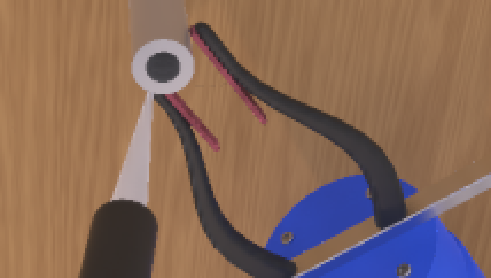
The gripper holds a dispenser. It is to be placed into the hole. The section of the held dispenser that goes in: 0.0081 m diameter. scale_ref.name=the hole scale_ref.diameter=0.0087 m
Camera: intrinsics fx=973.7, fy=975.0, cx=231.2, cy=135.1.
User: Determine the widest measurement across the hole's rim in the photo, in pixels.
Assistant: 35 px

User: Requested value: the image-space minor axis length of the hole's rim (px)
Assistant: 31 px

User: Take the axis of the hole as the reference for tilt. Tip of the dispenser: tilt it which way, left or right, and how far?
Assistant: 8° to the left

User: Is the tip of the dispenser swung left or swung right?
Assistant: It's swung right.

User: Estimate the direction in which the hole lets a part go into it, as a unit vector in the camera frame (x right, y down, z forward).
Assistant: [-0.11, -0.54, 0.84]

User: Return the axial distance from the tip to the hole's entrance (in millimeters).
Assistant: 10.7 mm

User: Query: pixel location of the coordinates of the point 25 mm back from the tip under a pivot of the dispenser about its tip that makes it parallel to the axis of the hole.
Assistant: [154, 152]

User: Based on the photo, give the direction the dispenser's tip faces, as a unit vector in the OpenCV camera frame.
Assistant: [0.03, -0.54, 0.84]

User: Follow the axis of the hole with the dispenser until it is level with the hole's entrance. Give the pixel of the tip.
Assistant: [148, 72]

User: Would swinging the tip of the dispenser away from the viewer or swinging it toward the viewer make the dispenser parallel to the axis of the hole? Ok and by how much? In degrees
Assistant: toward, 1°

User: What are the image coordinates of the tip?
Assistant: [150, 94]

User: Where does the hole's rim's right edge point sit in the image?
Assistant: [180, 66]

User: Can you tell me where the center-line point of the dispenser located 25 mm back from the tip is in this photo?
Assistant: [139, 152]

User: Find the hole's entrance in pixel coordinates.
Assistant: [163, 67]

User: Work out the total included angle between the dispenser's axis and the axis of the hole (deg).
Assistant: 8°
